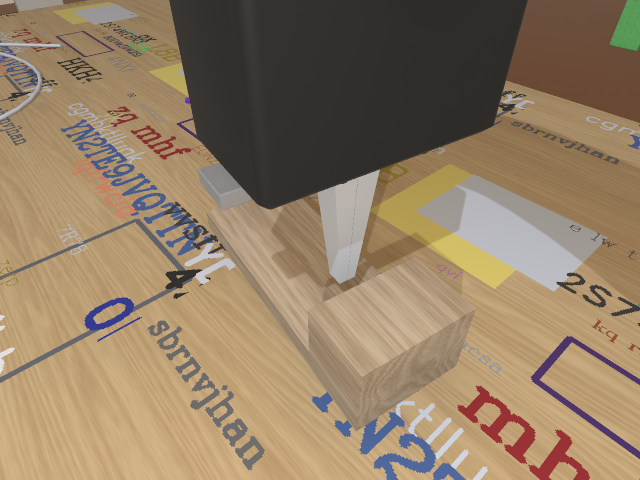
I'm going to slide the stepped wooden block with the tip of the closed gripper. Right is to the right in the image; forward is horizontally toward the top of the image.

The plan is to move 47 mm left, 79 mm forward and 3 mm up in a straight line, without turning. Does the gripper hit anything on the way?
No
